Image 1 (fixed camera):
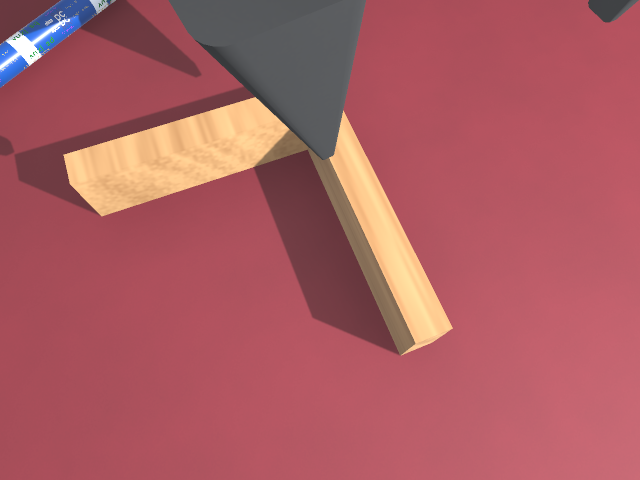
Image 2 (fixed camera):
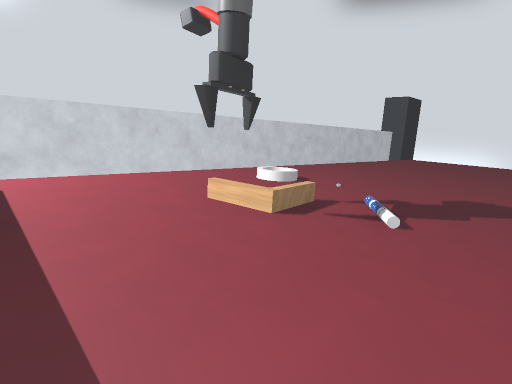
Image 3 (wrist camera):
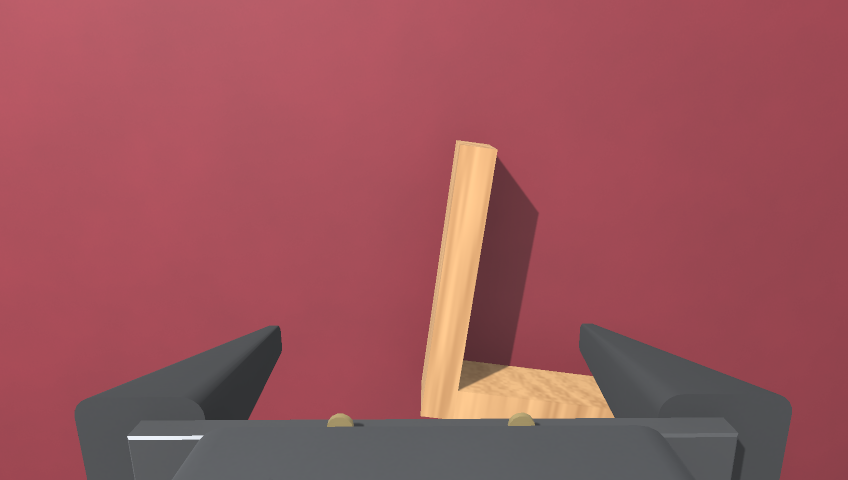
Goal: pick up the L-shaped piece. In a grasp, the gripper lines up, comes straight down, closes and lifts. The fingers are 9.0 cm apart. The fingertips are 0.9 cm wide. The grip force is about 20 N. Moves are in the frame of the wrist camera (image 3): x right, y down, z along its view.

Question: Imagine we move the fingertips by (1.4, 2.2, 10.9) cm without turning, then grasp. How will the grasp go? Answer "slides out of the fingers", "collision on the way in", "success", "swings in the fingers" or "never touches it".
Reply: success

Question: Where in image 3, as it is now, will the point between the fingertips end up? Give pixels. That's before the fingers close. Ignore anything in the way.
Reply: (454, 339)

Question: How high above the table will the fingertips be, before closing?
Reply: 1.6 cm

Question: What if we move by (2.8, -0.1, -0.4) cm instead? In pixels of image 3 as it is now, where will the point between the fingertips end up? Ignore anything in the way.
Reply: (526, 338)

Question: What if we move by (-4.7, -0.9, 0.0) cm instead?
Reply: (275, 308)

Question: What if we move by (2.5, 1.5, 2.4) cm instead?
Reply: (501, 367)

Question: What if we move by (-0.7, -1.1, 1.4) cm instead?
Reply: (407, 297)

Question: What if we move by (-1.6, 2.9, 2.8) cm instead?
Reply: (385, 402)

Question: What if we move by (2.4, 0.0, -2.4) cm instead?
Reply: (524, 354)

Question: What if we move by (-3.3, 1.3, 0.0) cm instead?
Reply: (322, 379)

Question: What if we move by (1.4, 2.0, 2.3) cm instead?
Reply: (469, 381)
